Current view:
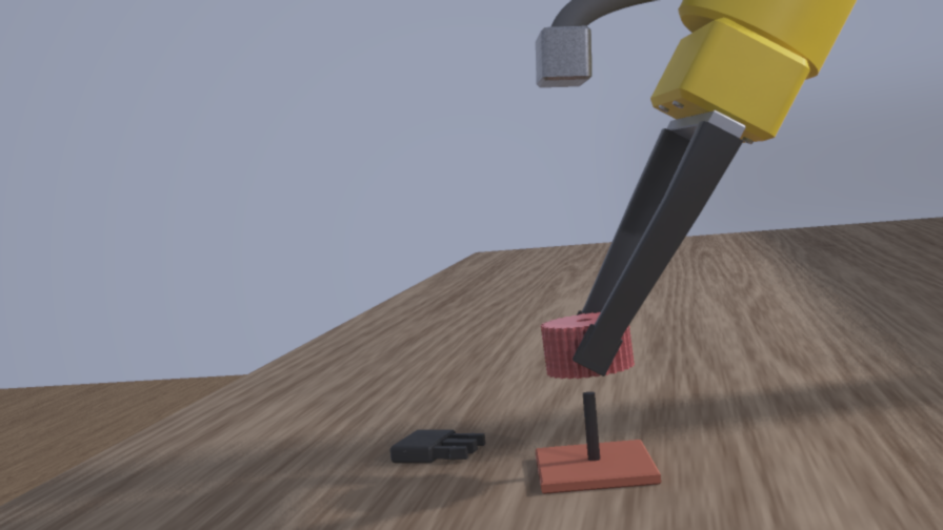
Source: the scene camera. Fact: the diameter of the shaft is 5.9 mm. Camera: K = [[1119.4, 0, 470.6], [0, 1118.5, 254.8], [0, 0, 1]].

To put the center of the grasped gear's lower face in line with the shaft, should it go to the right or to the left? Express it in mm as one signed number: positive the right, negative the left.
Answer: -2
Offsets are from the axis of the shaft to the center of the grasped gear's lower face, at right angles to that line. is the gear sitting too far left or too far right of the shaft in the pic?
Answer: too far right
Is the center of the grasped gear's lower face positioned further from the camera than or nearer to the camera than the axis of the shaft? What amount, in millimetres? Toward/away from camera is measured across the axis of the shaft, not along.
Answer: Hard to tell from this view: somewhere between 5 mm nearer and 5 mm further. I'd look again from closer, or from another side.
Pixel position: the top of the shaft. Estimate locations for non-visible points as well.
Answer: (588, 393)
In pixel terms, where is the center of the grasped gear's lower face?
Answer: (590, 369)
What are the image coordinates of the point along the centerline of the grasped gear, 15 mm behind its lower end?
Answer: (586, 337)
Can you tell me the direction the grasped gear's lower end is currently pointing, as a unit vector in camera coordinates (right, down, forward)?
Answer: [0.14, 0.99, 0.07]
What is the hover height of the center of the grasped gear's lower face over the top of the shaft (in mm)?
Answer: 11
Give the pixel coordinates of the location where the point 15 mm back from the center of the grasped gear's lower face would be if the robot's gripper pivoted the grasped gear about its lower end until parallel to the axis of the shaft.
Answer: (587, 337)
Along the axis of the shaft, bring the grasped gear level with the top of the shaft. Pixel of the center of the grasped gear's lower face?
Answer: (592, 393)
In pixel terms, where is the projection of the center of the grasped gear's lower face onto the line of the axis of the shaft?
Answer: (586, 369)
